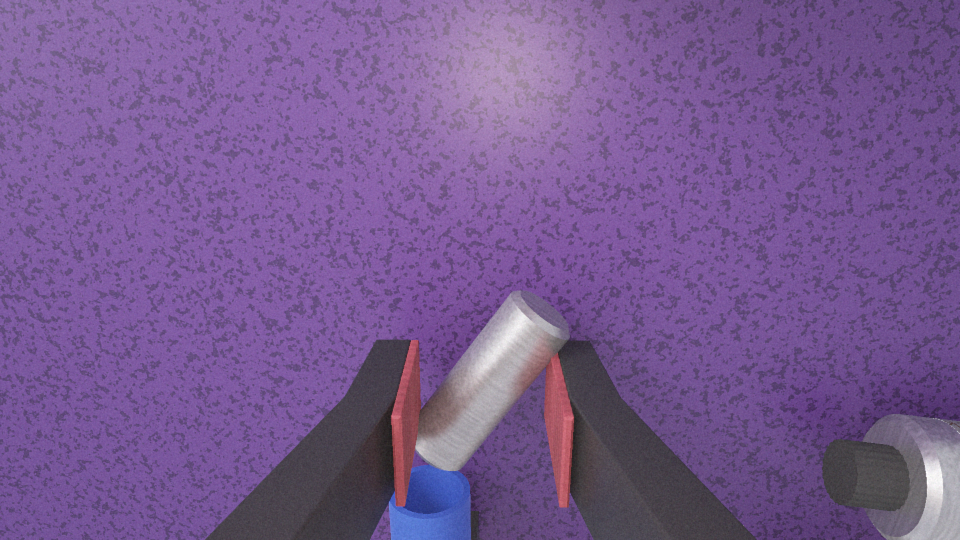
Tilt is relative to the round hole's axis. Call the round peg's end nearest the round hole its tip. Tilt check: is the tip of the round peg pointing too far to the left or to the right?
left

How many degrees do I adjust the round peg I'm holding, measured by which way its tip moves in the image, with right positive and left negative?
35°

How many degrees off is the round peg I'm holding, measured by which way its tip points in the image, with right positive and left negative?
-35°

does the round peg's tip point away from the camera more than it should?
yes

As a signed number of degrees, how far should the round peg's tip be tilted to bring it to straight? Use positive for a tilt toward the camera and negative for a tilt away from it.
+4°

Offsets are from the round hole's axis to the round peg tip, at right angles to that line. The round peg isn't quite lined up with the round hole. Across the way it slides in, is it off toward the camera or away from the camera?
toward

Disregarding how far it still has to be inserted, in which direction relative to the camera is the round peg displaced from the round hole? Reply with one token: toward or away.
toward

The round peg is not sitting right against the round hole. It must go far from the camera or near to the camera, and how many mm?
Far from the camera, by 3.4 mm.

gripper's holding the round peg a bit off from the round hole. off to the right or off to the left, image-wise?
to the right
